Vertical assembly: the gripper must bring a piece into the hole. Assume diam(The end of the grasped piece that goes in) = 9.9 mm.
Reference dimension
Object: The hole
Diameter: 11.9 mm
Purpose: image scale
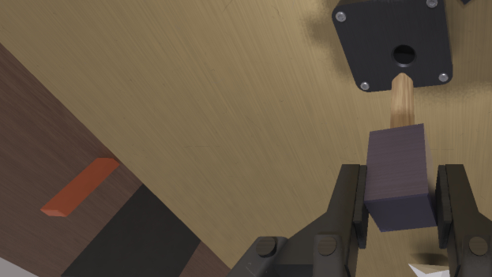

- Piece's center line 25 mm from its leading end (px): (402,112)
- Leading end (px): (402,76)
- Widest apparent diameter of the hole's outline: 22 px
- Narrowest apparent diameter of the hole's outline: 19 px
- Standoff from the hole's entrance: 23.9 mm
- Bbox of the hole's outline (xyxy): [393, 46, 414, 65]
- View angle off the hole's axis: 32°
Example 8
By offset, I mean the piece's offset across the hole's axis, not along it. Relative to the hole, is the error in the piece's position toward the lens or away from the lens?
Toward the lens
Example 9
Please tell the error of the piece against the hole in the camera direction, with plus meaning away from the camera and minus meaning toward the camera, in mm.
-3.8 mm
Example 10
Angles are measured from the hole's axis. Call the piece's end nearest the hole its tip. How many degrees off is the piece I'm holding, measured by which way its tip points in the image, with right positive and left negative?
-6°
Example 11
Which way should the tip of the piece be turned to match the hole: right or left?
Right
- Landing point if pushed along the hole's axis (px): (407,50)
